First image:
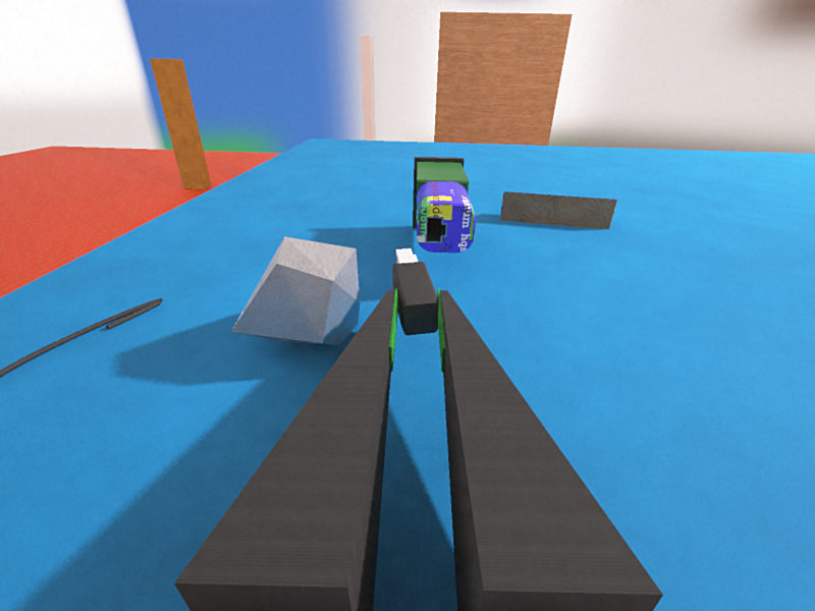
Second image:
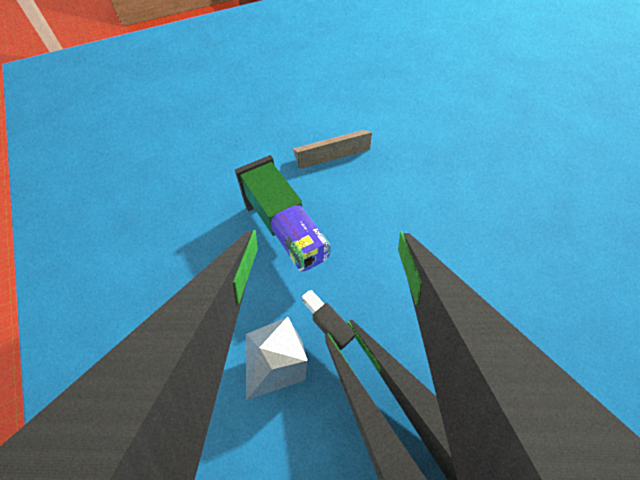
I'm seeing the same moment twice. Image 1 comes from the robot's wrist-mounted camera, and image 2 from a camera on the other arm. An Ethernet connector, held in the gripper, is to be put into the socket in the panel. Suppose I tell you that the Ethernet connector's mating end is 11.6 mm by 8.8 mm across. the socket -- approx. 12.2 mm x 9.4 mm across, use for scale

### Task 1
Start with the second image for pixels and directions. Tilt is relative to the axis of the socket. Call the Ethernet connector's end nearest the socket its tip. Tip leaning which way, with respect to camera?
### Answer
Toward the camera.
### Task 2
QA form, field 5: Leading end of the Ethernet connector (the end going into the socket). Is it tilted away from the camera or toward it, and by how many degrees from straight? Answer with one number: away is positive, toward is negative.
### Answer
-8°
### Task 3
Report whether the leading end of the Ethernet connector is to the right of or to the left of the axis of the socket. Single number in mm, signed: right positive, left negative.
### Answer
-15.8
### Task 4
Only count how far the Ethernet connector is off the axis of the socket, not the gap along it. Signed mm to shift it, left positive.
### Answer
-15.8 mm
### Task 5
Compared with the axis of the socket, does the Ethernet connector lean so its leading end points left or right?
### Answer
Left
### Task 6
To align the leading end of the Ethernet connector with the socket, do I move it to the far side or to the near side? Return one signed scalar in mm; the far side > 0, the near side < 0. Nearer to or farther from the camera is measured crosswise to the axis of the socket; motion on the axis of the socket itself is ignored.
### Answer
-4.3
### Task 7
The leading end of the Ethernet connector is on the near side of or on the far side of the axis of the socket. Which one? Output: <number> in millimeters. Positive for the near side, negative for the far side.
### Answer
-4.3
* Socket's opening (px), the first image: (434, 229)
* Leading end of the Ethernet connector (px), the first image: (403, 259)
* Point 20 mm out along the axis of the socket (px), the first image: (435, 245)
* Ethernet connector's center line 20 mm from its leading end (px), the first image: (410, 283)
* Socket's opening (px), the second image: (308, 261)
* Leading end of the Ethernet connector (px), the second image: (305, 296)
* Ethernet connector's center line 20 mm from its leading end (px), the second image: (324, 316)
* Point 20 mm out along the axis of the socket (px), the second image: (322, 281)
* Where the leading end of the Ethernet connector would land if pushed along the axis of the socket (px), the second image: (292, 275)
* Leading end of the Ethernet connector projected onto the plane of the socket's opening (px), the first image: (404, 243)
